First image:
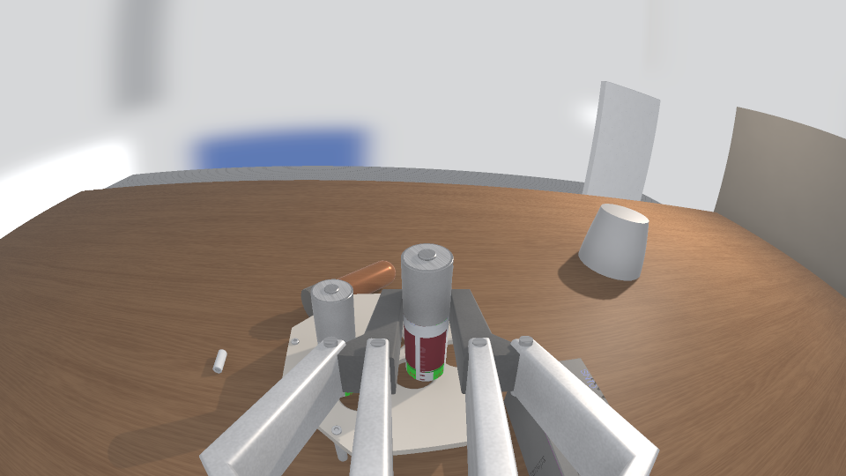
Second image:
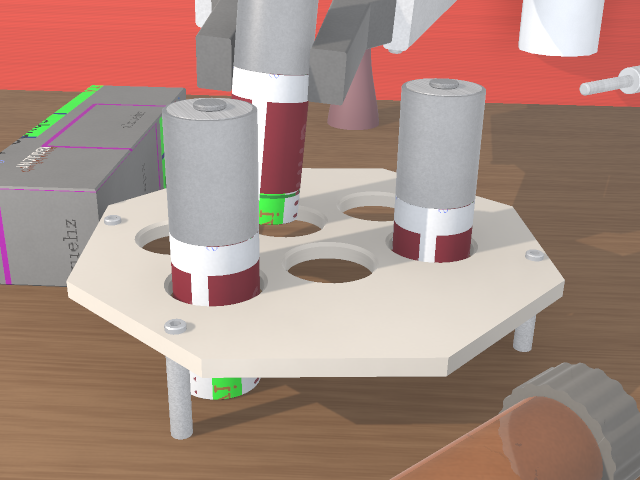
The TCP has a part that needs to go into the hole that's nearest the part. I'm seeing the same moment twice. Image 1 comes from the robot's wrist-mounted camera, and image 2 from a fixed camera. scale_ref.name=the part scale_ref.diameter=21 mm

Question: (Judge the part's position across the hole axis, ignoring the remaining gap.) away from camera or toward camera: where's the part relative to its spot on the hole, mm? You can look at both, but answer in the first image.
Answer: away from camera, 3 mm

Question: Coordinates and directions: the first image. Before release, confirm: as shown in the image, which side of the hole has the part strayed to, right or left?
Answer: Right

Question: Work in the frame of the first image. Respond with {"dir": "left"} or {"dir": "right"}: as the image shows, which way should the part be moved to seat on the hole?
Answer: {"dir": "left"}

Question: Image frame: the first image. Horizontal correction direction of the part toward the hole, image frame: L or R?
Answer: L

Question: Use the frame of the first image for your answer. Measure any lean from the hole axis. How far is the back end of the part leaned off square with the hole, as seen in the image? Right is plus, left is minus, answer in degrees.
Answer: -4°

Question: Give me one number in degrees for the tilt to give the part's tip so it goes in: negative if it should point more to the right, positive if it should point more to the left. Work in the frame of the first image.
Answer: +4°

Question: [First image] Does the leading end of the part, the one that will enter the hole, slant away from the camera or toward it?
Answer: away
